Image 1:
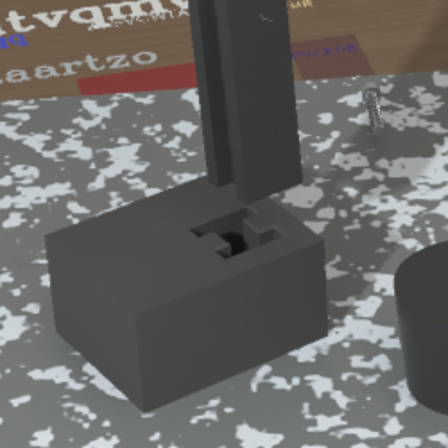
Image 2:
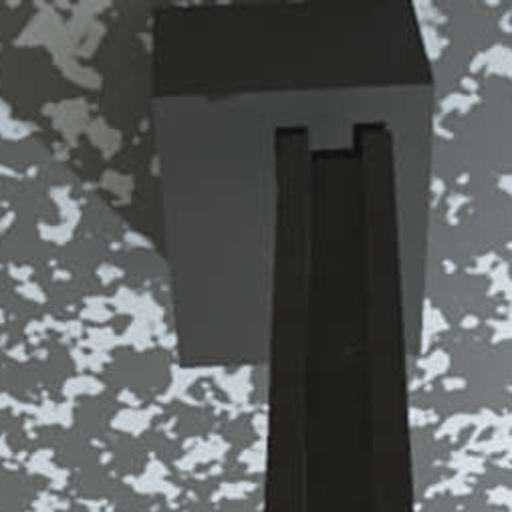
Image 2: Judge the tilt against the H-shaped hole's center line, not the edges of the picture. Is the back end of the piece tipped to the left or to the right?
left
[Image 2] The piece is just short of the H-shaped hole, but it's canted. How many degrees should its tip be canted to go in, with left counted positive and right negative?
+5°
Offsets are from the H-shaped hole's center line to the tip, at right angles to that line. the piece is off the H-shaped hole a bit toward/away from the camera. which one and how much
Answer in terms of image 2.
toward, 5 mm
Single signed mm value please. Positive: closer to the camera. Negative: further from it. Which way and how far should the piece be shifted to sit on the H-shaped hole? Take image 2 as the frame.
-5
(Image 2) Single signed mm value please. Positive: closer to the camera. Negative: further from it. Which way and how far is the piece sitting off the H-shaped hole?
5
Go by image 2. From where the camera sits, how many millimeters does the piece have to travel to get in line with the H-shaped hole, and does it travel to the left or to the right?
1 mm, to the left
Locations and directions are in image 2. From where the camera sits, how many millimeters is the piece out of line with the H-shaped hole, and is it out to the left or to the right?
1 mm, to the right
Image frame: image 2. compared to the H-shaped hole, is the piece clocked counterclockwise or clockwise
counterclockwise
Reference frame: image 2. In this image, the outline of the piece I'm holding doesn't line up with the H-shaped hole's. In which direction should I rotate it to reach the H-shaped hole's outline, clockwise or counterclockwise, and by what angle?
Clockwise, 3°.
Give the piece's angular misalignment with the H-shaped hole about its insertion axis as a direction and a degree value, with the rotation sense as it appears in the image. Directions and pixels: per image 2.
anticlockwise 3 deg
